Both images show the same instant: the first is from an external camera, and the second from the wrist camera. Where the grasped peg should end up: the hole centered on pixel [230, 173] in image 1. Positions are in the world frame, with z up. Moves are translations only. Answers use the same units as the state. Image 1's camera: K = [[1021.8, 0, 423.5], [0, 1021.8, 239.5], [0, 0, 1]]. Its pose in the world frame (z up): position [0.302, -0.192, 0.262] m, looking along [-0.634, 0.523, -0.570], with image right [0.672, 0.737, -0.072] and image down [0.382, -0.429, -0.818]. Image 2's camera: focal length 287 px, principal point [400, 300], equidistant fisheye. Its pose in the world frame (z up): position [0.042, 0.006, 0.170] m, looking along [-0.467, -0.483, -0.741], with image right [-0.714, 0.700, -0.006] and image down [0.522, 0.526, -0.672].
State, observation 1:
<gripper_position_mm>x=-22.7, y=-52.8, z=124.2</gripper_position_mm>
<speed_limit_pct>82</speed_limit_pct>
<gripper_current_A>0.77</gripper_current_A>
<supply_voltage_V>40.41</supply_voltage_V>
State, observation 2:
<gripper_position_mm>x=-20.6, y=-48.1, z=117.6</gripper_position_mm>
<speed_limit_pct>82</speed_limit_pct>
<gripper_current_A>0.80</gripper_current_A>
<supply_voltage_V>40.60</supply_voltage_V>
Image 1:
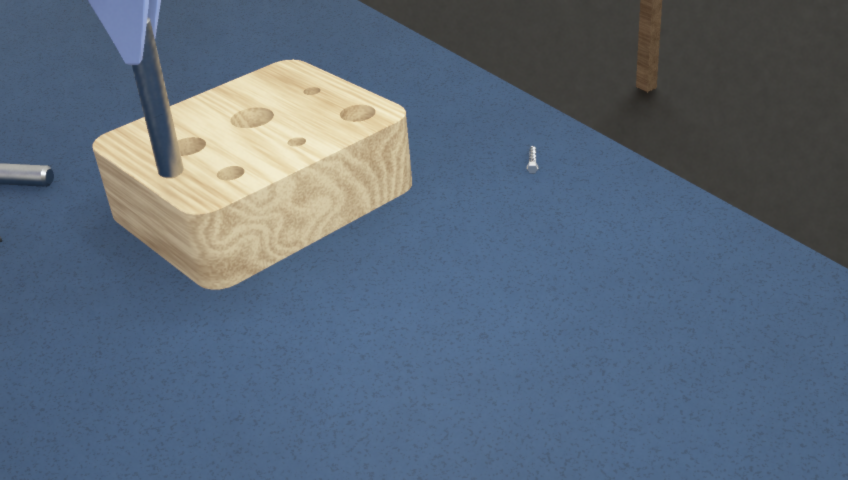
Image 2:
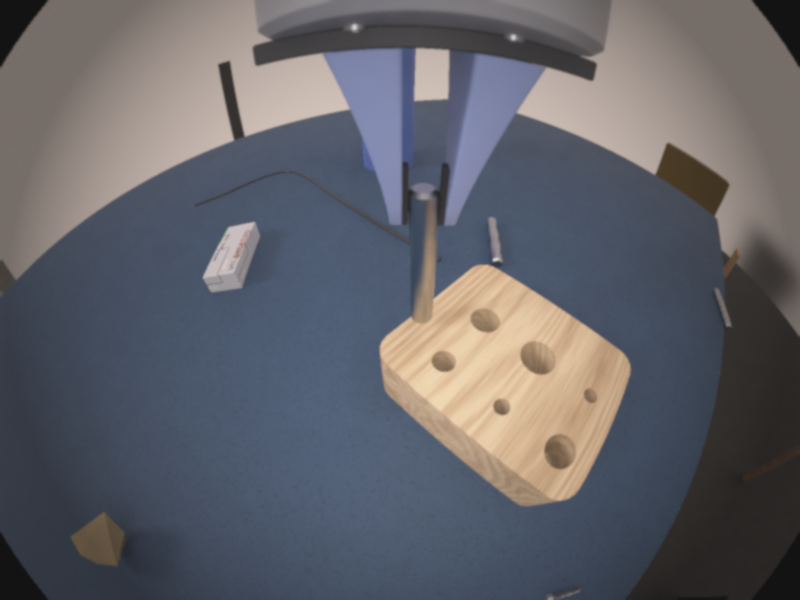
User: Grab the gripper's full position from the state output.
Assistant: x=-20.6, y=-48.1, z=117.6
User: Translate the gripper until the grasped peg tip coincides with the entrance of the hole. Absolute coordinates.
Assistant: x=-13.2, y=-27.2, z=111.2
